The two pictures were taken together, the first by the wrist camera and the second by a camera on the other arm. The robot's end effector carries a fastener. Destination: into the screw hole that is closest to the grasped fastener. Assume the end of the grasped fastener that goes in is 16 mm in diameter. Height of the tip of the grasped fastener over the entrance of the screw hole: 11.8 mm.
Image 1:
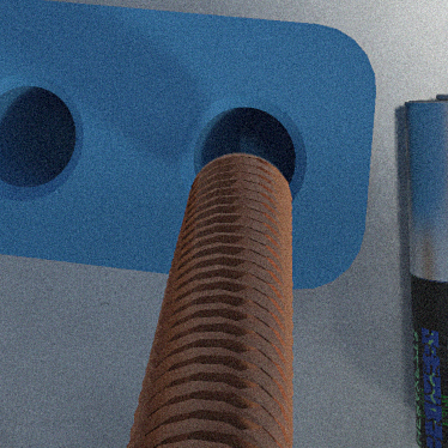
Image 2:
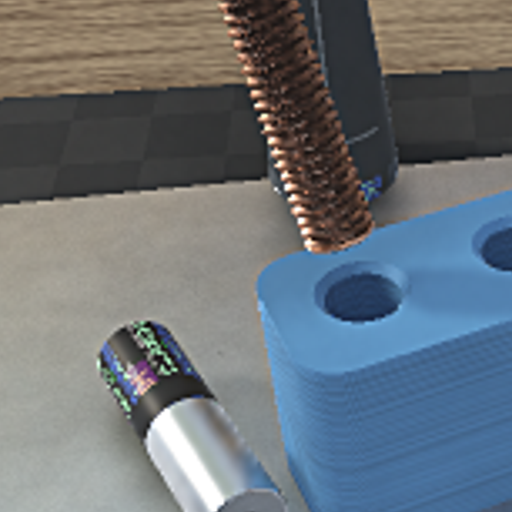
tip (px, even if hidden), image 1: (240, 198)
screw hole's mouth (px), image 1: (242, 160)
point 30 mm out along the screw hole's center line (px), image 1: (209, 178)
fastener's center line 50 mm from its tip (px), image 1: (213, 432)
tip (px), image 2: (341, 238)
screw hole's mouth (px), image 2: (362, 290)
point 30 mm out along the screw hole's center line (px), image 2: (349, 176)
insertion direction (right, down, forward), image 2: [0.04, 0.73, 0.68]
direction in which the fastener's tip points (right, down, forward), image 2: [0.28, 0.85, 0.45]
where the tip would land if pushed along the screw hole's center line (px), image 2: (346, 281)
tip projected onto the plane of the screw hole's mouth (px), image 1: (251, 189)

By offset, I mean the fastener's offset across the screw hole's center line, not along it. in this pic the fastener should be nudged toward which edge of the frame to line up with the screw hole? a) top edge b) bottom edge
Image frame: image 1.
a

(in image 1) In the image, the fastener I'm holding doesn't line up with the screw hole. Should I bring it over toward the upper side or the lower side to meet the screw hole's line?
upper

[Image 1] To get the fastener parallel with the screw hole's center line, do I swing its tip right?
yes

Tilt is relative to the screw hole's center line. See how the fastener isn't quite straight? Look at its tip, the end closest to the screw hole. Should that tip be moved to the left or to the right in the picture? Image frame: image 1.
Right

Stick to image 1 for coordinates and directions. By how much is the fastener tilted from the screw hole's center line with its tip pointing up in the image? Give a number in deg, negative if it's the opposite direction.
20

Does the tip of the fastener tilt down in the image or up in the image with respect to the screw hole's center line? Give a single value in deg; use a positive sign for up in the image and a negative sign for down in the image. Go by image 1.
20

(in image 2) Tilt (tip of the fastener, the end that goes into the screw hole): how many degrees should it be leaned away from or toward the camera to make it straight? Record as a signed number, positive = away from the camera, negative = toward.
17°

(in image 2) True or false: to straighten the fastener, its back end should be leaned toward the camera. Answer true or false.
true
